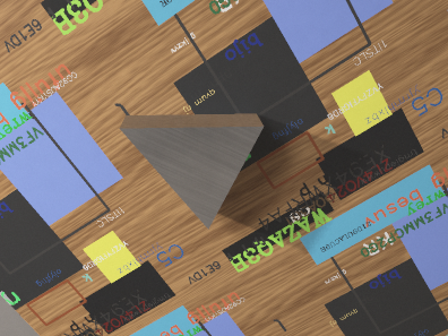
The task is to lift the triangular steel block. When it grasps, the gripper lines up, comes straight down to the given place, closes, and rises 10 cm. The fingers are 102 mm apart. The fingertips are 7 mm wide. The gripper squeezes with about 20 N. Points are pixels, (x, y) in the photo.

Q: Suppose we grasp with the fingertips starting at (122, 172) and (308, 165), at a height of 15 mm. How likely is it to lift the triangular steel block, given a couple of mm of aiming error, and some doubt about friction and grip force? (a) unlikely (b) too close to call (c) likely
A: b
